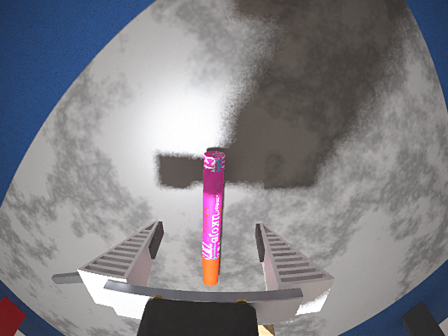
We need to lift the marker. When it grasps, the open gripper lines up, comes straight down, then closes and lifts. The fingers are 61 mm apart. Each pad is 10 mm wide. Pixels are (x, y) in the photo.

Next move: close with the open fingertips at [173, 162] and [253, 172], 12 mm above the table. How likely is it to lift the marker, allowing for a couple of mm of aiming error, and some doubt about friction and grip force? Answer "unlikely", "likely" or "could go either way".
could go either way
